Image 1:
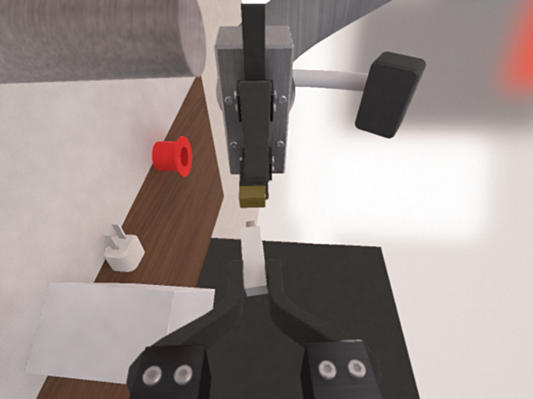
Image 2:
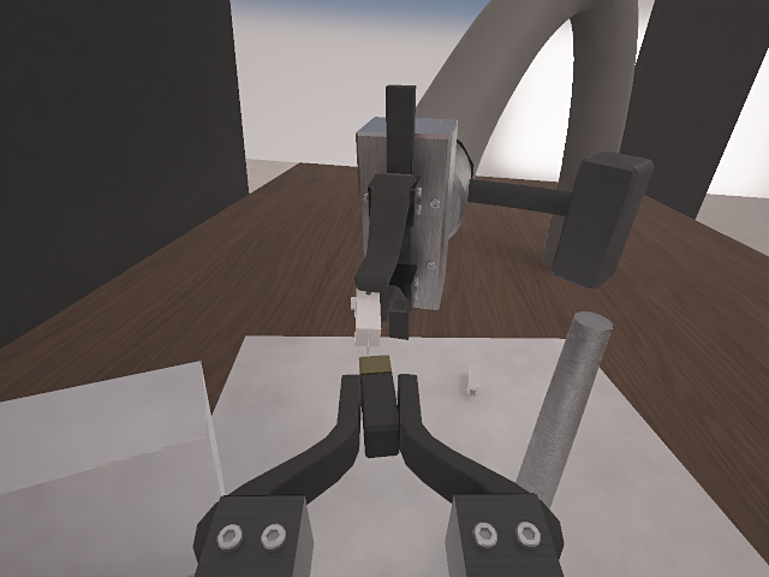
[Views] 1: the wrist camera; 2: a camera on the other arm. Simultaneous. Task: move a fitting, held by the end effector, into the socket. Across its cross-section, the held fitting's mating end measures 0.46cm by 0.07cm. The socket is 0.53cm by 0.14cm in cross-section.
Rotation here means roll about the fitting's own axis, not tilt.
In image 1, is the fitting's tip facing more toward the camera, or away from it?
away
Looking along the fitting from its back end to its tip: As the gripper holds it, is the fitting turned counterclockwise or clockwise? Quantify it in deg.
counterclockwise, 6 deg
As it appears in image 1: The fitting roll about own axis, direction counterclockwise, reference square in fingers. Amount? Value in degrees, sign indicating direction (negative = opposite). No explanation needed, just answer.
6
